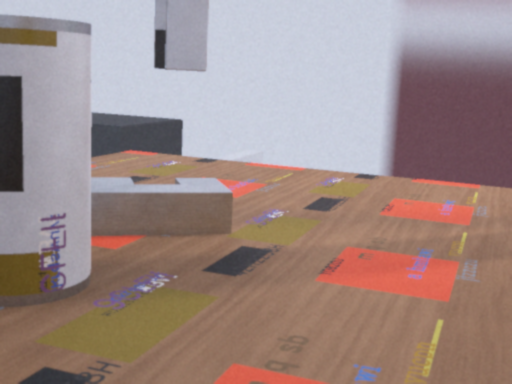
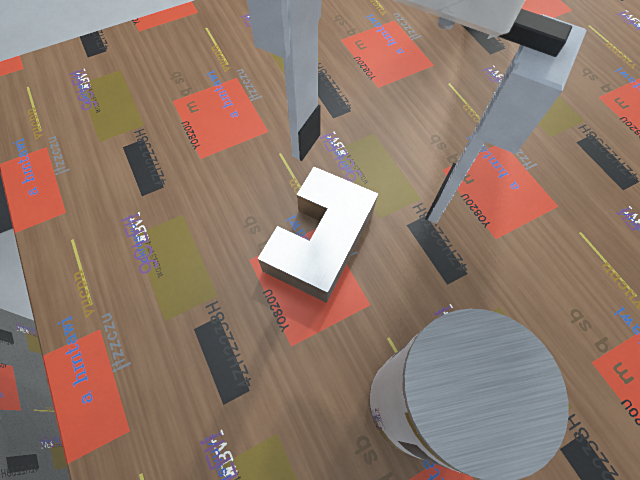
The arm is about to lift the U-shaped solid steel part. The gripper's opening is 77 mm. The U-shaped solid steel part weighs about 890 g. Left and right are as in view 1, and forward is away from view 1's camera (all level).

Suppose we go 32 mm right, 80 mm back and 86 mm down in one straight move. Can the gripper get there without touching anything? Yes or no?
Yes
